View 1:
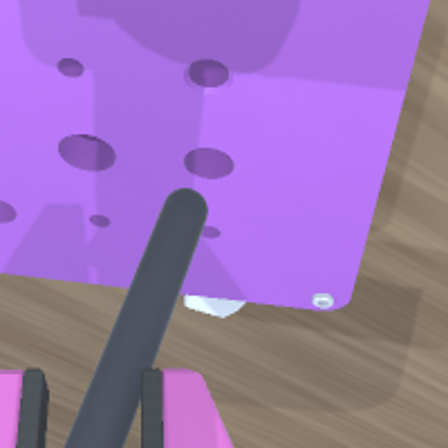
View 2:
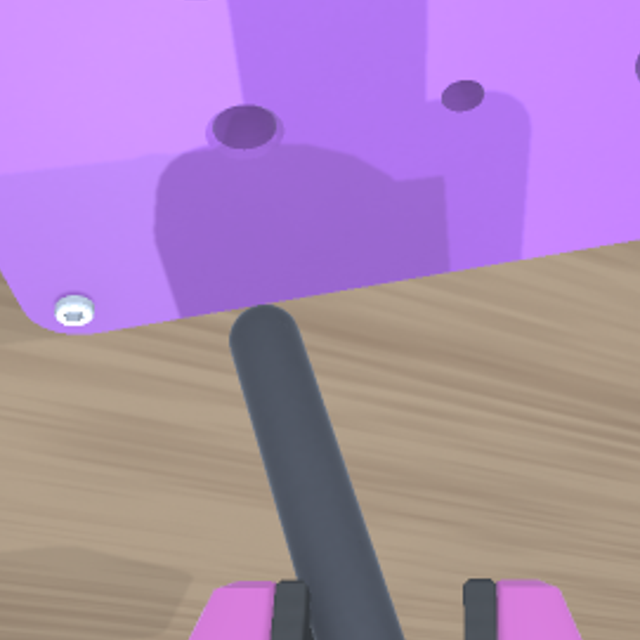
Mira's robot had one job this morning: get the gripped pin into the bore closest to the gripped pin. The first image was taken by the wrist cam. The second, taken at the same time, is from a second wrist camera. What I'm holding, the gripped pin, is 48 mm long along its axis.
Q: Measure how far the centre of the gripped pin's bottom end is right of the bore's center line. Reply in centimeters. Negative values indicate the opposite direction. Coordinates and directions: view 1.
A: 0.01
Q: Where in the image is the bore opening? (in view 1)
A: (208, 77)
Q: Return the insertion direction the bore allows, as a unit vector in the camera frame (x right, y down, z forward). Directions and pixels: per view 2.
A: [-0.15, -0.73, 0.67]
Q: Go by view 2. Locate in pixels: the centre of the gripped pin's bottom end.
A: (256, 313)
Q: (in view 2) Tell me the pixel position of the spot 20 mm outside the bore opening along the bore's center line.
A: (255, 294)
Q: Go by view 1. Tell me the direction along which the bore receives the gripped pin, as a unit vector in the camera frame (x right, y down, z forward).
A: [0.18, -0.74, 0.65]
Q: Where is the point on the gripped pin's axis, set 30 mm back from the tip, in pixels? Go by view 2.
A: (357, 633)
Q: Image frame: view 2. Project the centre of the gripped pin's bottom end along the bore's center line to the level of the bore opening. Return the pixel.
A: (244, 132)
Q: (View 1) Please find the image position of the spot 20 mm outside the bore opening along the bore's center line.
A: (193, 181)
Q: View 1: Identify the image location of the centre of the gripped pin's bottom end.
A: (192, 193)
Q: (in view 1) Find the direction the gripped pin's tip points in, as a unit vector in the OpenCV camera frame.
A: [0.36, -0.71, 0.60]
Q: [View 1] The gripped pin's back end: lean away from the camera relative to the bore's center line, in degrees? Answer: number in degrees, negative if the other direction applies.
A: 1
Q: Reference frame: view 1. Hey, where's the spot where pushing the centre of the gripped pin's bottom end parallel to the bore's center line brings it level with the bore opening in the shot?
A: (208, 77)
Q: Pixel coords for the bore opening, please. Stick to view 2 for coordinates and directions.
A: (245, 132)
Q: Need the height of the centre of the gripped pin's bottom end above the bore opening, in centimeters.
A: 2.21 cm
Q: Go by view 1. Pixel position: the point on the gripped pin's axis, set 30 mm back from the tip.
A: (112, 399)
